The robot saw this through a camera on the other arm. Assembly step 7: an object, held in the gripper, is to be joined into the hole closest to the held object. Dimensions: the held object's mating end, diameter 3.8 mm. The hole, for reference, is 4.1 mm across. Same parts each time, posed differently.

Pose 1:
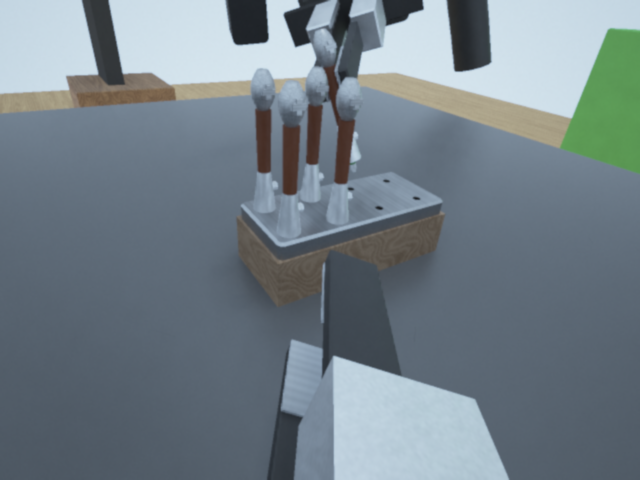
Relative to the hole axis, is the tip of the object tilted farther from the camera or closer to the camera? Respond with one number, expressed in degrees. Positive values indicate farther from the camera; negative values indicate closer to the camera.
-0.6
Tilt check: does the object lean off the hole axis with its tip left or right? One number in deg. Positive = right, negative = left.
19.1
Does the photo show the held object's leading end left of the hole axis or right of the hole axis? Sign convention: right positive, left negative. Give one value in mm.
0.9
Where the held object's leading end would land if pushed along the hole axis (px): (352, 188)

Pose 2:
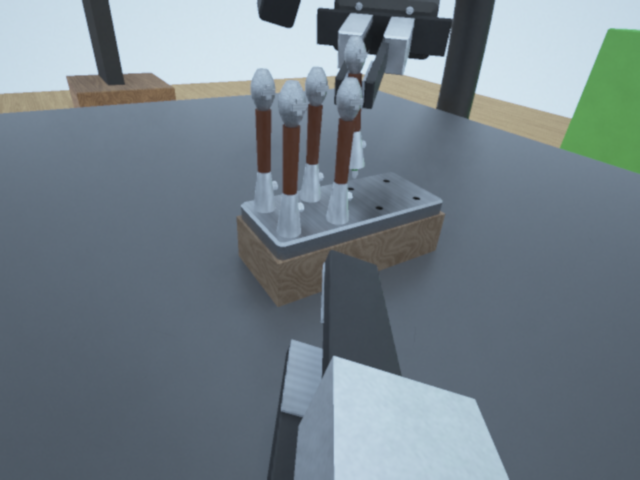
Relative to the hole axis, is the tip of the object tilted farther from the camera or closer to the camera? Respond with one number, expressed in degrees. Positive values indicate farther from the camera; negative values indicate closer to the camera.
-0.2
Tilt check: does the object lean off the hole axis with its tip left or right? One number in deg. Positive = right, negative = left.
6.1
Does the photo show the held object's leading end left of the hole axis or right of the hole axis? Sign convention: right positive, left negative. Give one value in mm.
1.5
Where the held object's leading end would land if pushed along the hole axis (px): (353, 185)

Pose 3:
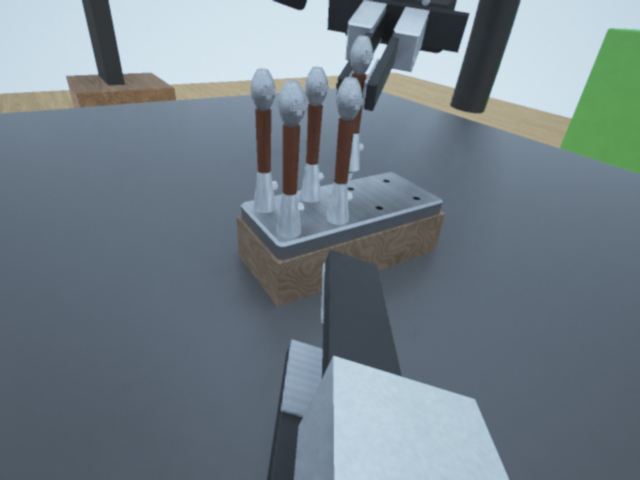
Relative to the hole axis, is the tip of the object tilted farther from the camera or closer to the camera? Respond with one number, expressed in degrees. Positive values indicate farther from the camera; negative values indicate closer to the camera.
0.0
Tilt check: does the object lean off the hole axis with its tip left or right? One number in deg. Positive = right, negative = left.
0.3
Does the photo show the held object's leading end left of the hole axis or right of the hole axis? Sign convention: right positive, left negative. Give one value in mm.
-1.9
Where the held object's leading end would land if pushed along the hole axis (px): (347, 188)

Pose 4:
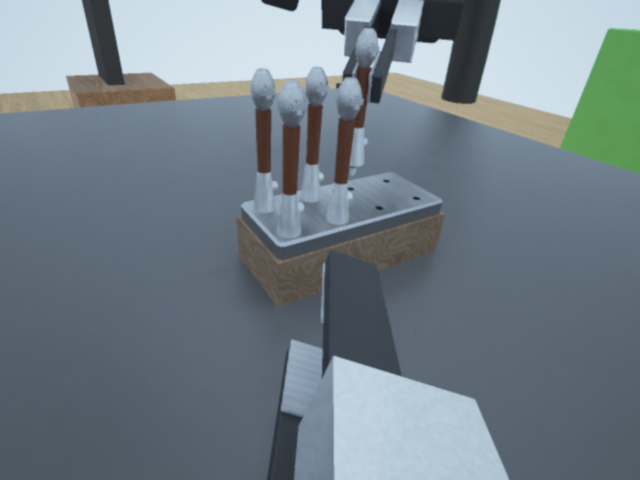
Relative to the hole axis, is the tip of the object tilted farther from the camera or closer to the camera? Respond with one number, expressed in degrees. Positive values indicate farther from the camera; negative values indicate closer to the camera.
0.0
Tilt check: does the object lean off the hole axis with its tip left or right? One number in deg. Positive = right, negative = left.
0.0
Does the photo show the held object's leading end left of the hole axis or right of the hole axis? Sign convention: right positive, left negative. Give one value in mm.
0.0
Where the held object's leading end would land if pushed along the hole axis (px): (350, 188)

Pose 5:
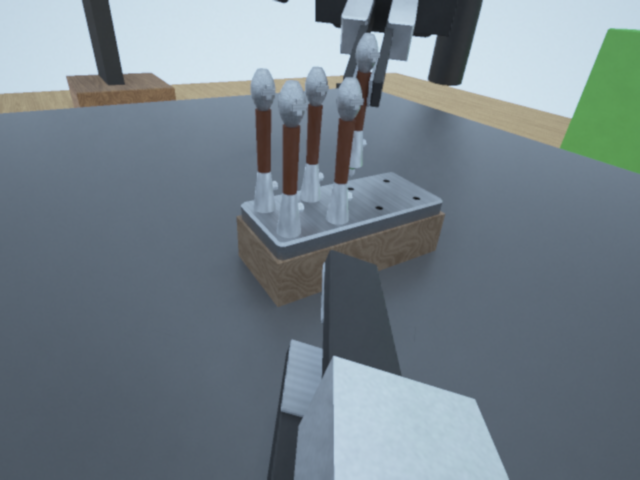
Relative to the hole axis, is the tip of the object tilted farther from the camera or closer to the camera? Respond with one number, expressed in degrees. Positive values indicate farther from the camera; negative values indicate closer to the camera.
3.2
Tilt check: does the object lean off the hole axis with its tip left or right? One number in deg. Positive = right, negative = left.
-0.9
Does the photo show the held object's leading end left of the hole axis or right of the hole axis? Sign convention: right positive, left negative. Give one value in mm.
-0.6
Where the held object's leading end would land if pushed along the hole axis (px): (349, 186)

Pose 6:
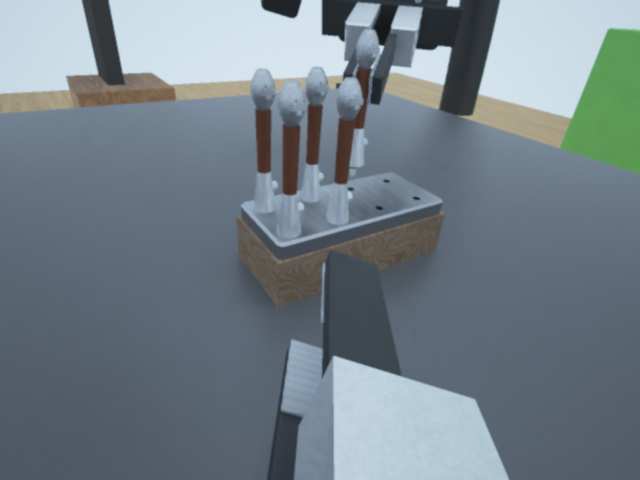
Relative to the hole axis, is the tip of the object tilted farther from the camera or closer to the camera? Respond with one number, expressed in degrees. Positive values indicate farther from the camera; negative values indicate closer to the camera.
-0.1
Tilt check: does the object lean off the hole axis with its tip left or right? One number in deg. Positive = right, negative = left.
-0.3
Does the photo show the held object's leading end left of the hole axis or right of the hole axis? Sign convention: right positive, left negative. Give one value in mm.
0.0
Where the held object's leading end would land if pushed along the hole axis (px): (350, 188)

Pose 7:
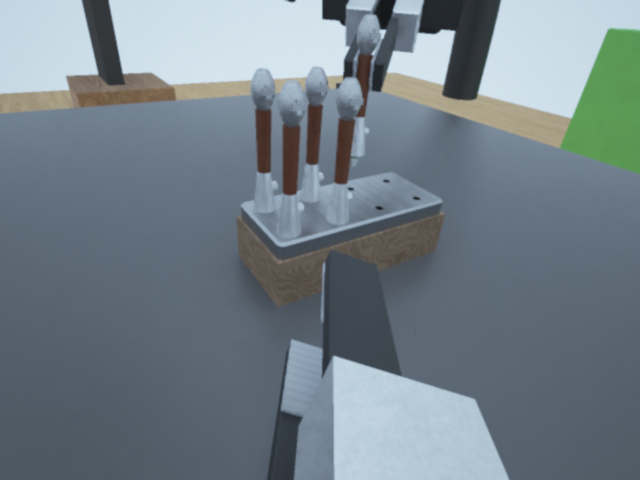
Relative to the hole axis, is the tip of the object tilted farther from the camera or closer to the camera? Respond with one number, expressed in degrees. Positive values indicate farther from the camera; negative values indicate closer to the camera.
0.0
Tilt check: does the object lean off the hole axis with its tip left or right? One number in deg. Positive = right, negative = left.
0.0
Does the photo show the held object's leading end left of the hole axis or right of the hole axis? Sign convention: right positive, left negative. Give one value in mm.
0.0
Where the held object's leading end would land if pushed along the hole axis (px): (350, 188)

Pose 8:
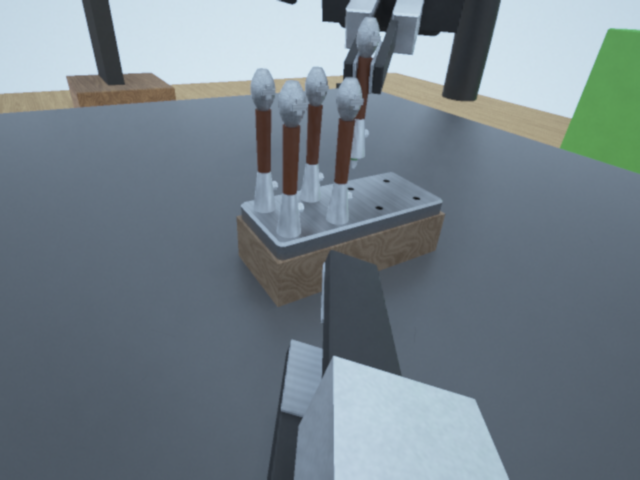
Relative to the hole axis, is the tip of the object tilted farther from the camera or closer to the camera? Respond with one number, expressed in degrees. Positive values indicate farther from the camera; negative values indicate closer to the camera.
-0.1
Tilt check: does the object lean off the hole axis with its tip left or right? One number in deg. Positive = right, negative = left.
0.0
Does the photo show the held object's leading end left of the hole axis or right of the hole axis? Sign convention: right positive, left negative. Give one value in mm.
0.0
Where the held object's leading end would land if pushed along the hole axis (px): (350, 188)
